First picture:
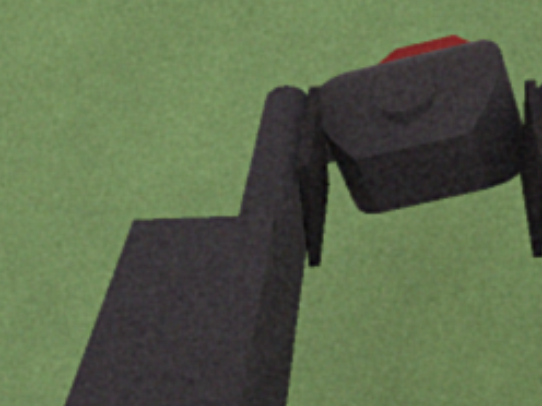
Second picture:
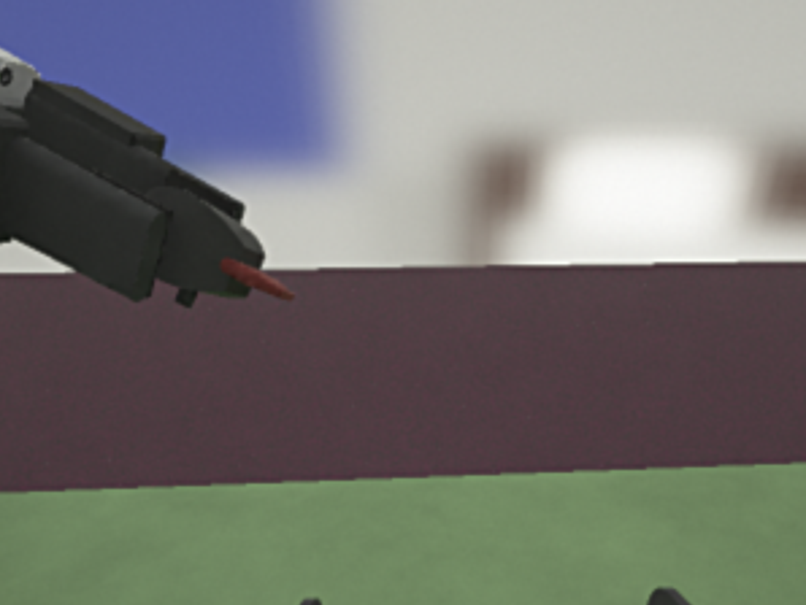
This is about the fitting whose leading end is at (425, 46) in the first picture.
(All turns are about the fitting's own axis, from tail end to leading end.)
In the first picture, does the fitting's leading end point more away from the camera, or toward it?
away

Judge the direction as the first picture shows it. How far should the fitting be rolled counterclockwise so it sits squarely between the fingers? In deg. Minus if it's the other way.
-15
